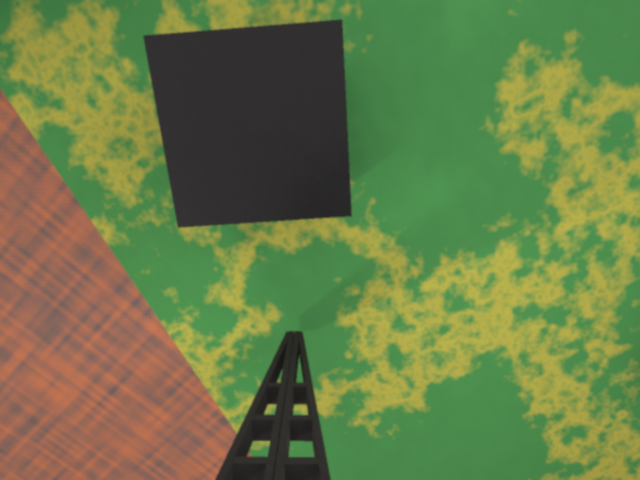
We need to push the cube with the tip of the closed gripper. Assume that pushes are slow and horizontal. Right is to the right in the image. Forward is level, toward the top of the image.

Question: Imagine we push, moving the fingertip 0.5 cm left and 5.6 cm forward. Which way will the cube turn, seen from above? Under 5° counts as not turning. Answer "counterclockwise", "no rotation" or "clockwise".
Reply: no rotation
